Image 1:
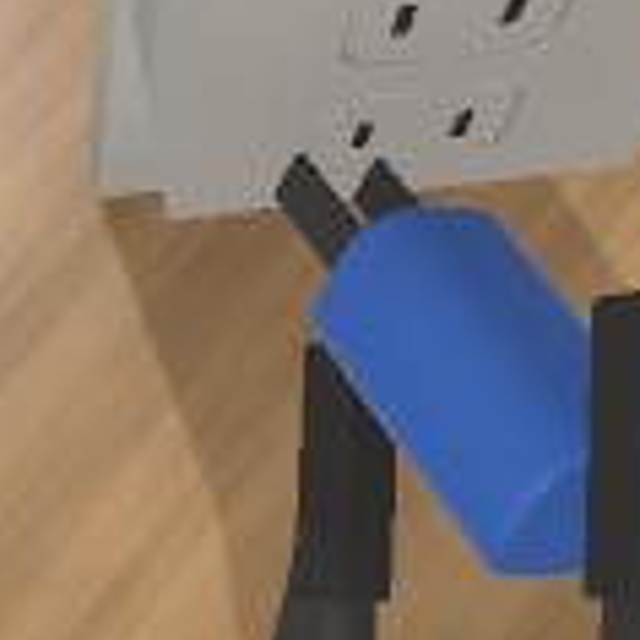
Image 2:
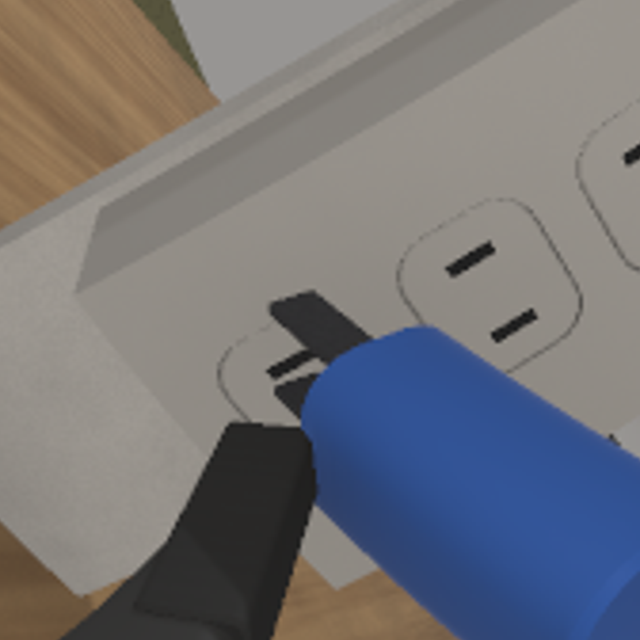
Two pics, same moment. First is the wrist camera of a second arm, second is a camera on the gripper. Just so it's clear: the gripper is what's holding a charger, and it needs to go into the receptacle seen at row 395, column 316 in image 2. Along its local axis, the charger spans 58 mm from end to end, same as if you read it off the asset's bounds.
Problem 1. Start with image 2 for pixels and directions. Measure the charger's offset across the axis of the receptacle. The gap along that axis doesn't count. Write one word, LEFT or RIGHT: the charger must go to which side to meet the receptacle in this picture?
RIGHT

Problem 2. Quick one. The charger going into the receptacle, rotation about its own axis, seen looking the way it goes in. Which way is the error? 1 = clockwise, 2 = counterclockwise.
1

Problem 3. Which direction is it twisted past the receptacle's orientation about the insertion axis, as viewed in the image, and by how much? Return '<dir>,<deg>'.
clockwise,29

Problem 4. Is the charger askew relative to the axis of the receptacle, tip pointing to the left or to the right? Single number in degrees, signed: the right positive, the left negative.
-25

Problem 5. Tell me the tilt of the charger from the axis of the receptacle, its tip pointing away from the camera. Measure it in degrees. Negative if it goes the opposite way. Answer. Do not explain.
-8

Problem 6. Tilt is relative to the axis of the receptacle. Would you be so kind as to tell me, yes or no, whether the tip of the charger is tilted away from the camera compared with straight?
No

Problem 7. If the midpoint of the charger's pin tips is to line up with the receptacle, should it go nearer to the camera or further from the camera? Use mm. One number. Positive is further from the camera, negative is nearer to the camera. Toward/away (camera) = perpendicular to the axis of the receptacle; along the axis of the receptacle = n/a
12.8

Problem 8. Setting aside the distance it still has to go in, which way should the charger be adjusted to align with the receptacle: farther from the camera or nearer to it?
Farther
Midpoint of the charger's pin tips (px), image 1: [327, 175]
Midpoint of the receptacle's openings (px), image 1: [412, 129]
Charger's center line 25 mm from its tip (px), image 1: [433, 310]
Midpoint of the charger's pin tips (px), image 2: [291, 342]
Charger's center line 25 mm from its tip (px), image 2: [415, 450]
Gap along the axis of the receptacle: 6.3 mm
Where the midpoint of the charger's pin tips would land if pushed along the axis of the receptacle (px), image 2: [287, 318]
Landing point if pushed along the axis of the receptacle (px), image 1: [318, 128]
